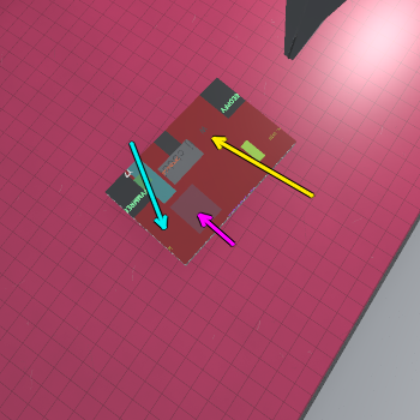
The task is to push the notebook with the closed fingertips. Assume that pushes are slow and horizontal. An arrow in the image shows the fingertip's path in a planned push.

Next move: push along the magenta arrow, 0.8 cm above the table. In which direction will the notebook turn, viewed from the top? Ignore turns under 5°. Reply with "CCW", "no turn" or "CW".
CW
